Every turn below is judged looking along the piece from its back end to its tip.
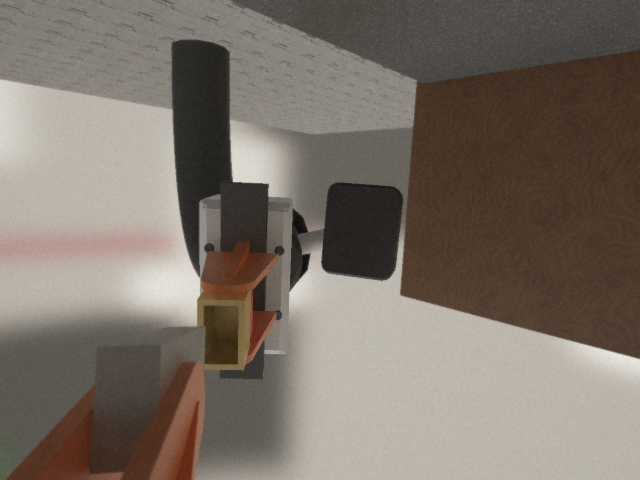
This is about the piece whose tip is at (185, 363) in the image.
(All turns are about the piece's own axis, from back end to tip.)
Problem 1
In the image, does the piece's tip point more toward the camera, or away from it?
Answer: away
